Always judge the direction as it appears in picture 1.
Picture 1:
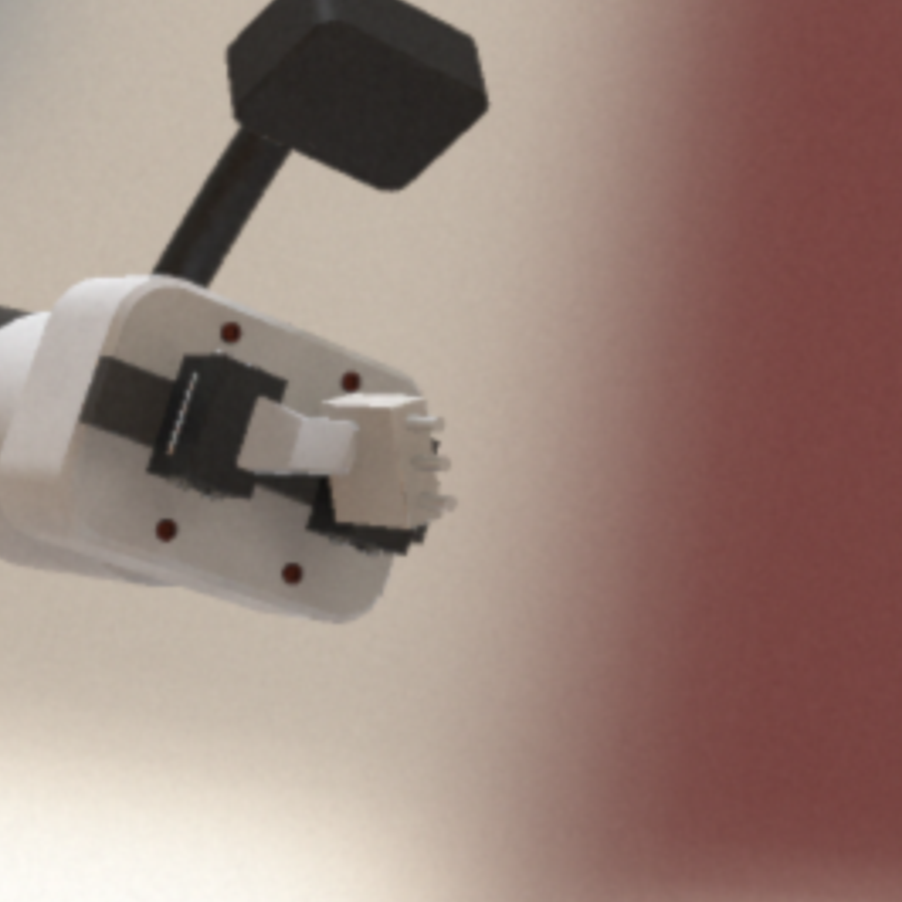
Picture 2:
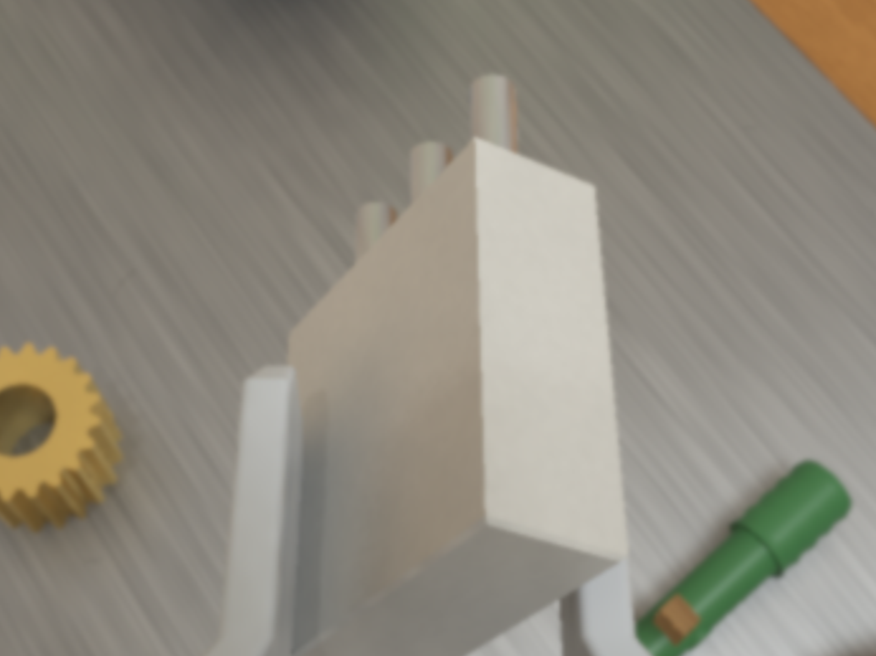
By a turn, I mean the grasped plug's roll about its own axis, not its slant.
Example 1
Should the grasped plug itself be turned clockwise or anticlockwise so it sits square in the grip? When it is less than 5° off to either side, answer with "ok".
clockwise
